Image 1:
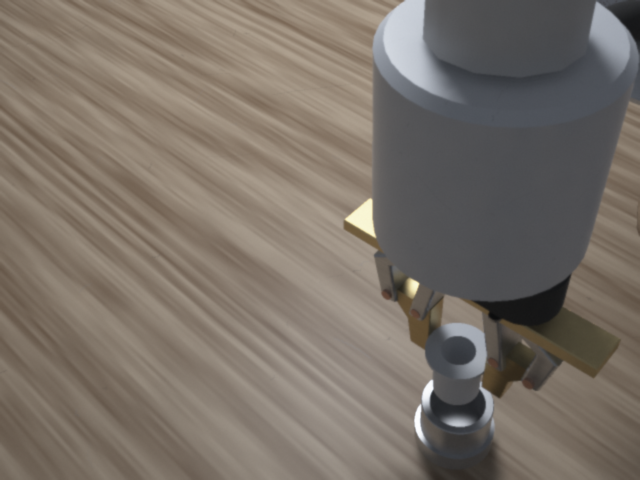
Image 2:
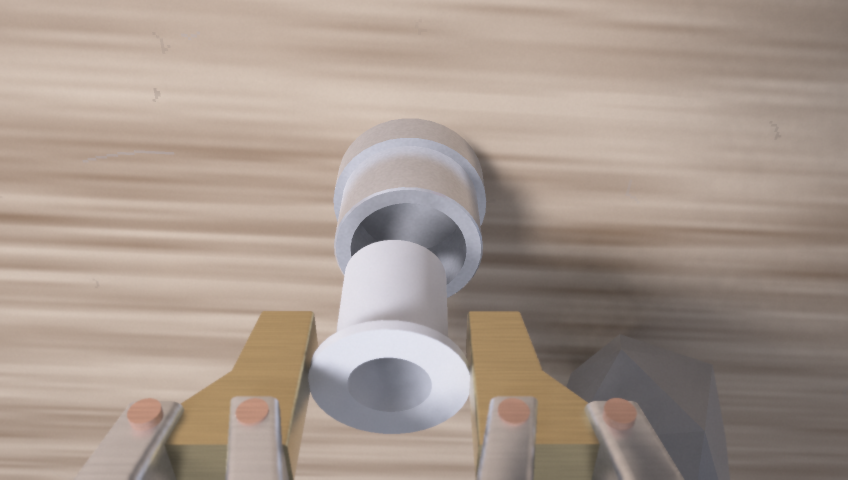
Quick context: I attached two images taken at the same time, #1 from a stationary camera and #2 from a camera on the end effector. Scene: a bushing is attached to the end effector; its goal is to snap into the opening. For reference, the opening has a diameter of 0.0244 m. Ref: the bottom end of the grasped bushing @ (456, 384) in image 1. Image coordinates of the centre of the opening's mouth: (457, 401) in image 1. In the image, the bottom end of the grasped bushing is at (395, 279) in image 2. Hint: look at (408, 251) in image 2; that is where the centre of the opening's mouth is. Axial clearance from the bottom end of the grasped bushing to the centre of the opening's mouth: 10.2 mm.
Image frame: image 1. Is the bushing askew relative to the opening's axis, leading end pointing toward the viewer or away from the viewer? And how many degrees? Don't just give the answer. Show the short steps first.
If it were straight, the bushing would be seen about 34° from end-on
It's seen about 31° from end-on
Its tail end leans 34 - 31 = 3° toward the viewer, so its leading end points away from the viewer
=> away, 3°

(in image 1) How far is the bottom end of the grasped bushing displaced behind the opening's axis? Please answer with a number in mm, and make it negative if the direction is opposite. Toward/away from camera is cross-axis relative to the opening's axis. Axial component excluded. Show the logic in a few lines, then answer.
Image 1: leading end at (456, 384), opening at (457, 401)
Image 2: leading end at (395, 279), opening at (408, 251)
Let g be the gap along the axis, d the offset away from image 1's camera, and s the offset to the right in image 1
s ≈ -1.7 mm
In image 1 it looks 7.2 mm out along the axis: 0.54 g + 0.84 d = 7.2
In image 2 it looks 5.5 mm out along the axis: 0.6 g - 0.69 d - 0.41 s = 5.5
Solving: g = 10.3 mm, d = 2.0 mm
=> 2.0

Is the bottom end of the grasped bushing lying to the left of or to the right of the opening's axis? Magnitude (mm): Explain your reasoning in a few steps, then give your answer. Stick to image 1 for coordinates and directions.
Leading end at (456, 384), opening at (457, 401)
Gap along the axis ≈ 10.2 mm
Pushed straight in, it lands at (454, 397)
Its miss has a component of 3.9 px to the left
Scale that way ≈ 2.34 px/mm
Offset = 3.9 / 2.34 = 1.7 mm
=> left, 1.7 mm

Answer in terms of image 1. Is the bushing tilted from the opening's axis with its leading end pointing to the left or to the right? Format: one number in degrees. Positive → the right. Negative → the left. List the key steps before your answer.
Leading end at (456, 384)
20 mm back along its center line: (457, 358)
If it were straight, that would be at (459, 357)
The difference has a component of 1.5 px to the left
At about 2.48 px/mm, that's 1.5 / 2.48 = 0.6 mm
Its tail end leans asin(0.6 / 20) = 2° that way, so its leading end points to the right
=> 2
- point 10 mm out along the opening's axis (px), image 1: (459, 389)
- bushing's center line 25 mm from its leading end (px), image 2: (390, 379)
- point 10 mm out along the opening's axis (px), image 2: (407, 282)
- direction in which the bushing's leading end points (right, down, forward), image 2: [0.00, -0.62, 0.78]
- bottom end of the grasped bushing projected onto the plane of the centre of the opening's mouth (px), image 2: (397, 248)
